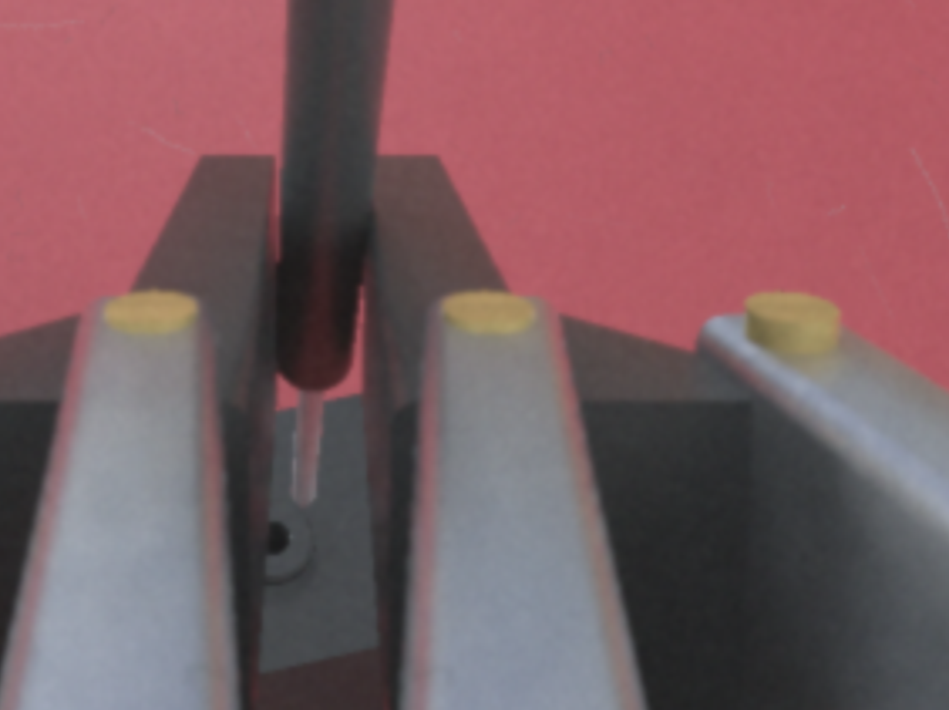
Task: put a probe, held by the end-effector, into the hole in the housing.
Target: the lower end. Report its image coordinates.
[302, 507]
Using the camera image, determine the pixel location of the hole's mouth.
[272, 538]
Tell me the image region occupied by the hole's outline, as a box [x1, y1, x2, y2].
[254, 520, 290, 555]
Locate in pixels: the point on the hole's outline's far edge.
[271, 520]
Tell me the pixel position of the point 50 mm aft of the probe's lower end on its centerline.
[324, 213]
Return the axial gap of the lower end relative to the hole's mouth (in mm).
11.0 mm
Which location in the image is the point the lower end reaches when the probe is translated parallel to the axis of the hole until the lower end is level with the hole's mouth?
[304, 553]
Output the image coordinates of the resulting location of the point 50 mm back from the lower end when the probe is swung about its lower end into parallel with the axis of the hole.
[286, 216]
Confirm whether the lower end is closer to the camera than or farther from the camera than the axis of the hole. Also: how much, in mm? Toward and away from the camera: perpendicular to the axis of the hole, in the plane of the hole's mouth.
Closer, 1.8 mm
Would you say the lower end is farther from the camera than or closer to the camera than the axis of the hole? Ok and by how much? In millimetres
Closer, 1.8 mm
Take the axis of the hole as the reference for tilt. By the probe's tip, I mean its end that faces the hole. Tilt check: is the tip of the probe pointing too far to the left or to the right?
left
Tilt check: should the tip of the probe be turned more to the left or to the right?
right
